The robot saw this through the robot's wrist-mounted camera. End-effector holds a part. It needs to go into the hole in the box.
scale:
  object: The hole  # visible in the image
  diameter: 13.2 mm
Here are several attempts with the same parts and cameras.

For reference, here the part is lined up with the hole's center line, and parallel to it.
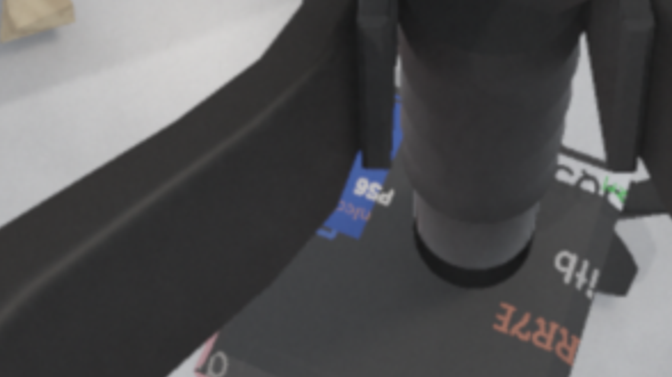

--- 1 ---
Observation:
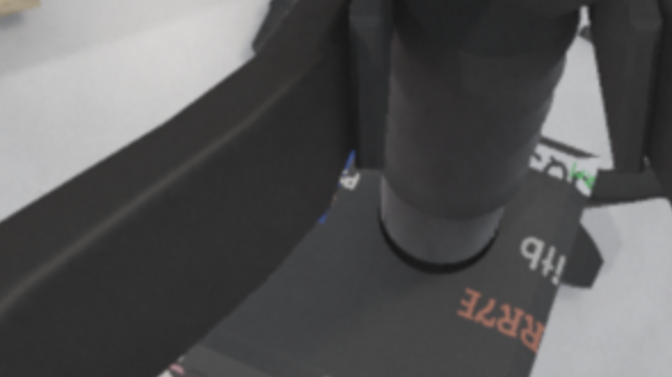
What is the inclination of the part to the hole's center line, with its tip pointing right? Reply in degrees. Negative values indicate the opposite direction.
-3

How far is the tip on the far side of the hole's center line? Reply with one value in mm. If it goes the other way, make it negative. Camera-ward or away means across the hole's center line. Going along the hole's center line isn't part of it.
0.0

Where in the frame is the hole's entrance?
(439, 213)

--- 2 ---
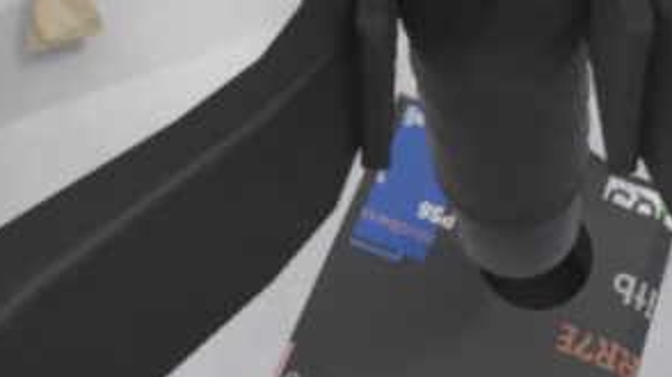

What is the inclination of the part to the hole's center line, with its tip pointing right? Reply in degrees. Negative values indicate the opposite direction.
6

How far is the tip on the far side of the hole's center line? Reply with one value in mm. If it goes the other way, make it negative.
-1.2

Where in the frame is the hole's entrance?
(534, 250)

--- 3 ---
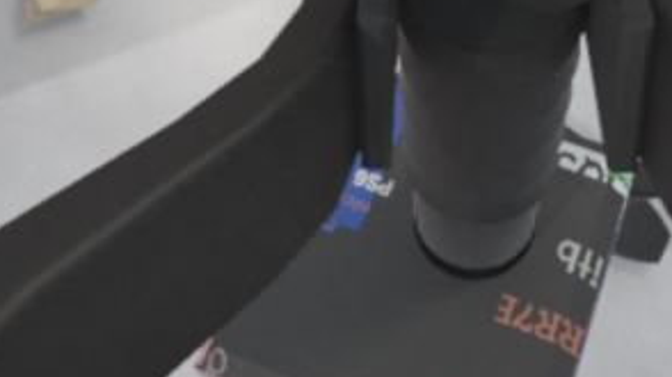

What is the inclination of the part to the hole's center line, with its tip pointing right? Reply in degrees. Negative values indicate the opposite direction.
-2

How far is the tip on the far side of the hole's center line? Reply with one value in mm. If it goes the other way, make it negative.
0.1

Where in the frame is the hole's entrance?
(474, 218)

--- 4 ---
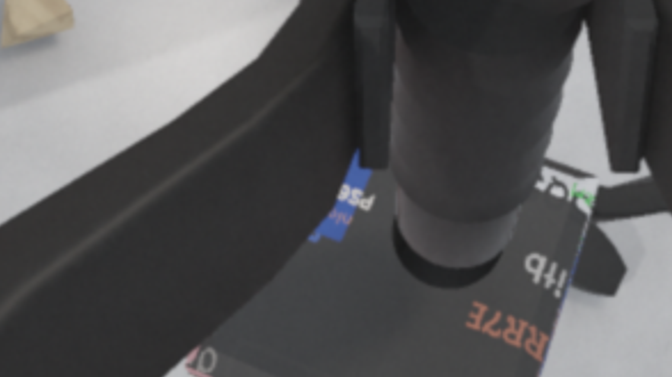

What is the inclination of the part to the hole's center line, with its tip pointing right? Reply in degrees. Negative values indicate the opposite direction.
-2

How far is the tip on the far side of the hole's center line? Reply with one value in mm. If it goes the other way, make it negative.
-2.6

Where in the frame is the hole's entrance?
(448, 231)

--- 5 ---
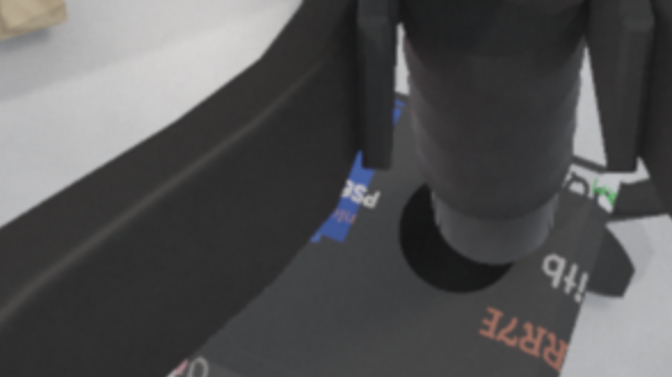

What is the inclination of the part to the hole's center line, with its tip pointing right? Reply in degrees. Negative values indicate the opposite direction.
3

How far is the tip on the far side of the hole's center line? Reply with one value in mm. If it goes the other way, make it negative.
2.2

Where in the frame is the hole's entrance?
(460, 231)

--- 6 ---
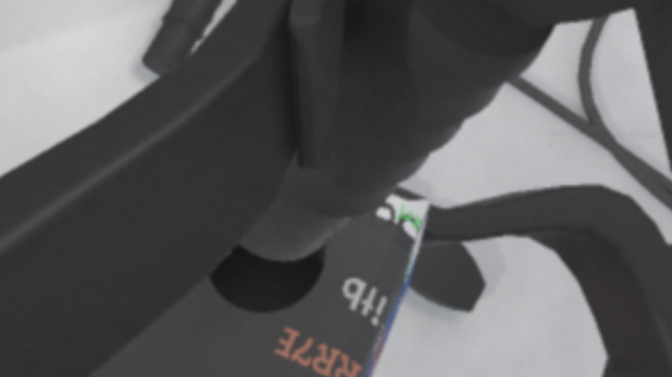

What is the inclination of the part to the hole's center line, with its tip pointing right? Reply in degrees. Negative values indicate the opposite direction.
-19

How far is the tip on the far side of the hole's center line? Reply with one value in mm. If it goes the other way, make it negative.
1.0

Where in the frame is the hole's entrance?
(265, 251)

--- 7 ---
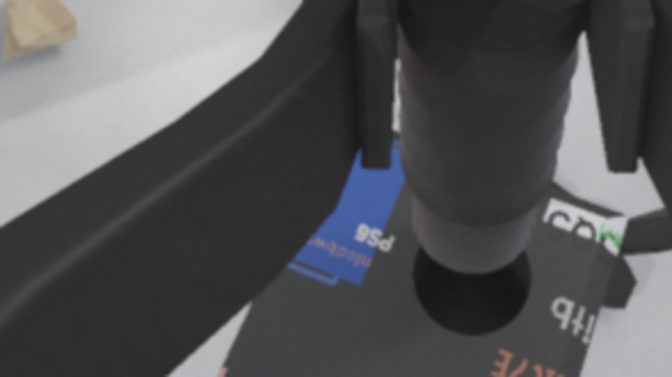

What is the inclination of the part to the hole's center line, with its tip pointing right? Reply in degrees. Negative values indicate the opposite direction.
0

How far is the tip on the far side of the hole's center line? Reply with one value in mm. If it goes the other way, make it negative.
2.5

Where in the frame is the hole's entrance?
(472, 274)
